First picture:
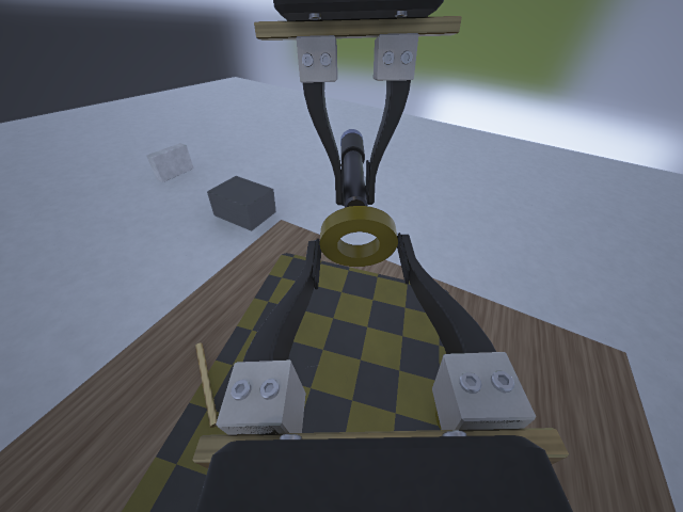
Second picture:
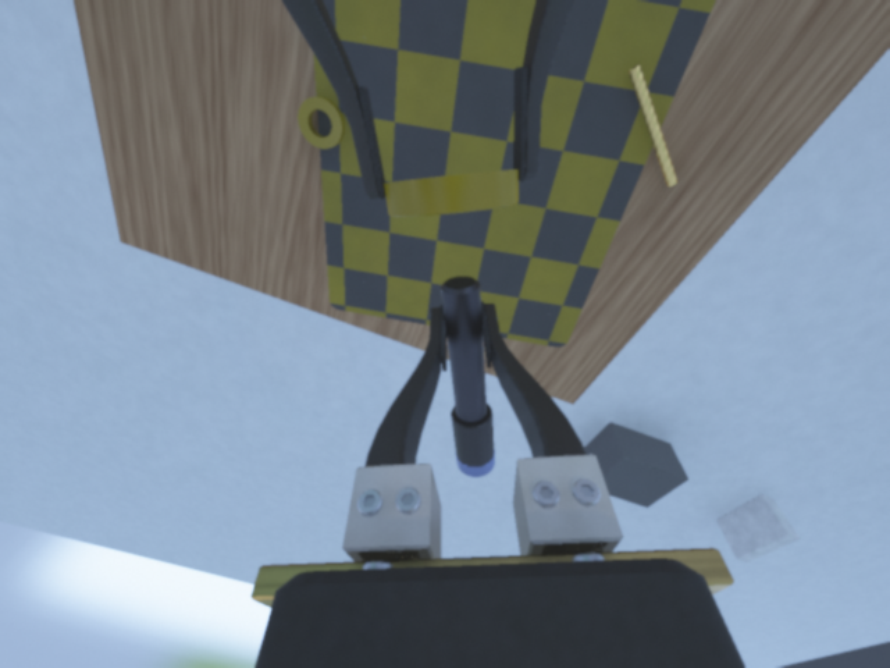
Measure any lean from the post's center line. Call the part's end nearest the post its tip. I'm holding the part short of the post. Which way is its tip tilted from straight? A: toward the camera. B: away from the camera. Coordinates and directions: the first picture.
A
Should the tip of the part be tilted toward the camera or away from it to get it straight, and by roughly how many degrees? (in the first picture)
Away from the camera, 9°
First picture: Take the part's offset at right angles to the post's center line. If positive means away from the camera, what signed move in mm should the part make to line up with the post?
+2 mm
